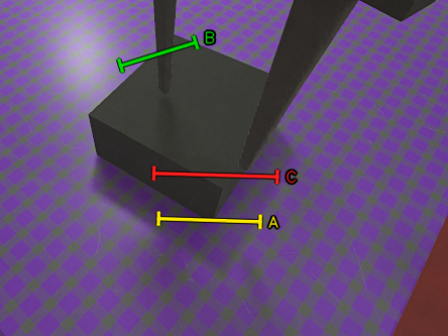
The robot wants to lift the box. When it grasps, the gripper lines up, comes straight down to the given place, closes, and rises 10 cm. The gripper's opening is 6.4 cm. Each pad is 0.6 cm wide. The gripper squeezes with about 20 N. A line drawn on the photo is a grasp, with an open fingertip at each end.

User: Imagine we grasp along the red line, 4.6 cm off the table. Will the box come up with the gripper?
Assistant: No.
